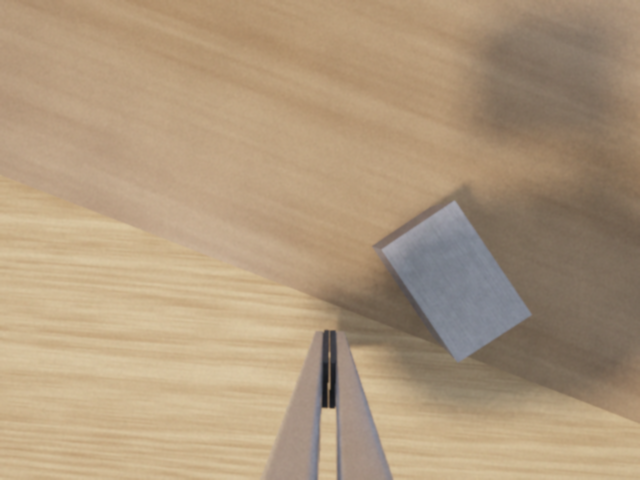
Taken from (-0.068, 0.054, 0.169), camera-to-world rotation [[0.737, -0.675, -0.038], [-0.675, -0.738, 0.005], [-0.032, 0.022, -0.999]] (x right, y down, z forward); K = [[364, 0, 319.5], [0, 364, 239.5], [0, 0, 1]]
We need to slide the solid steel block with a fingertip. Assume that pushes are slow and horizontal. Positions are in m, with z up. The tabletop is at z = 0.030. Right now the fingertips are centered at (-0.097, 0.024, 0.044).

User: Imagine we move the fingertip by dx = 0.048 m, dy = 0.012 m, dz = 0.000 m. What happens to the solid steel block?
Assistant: It slides, and turns clockwise by about 40° (seen from above).
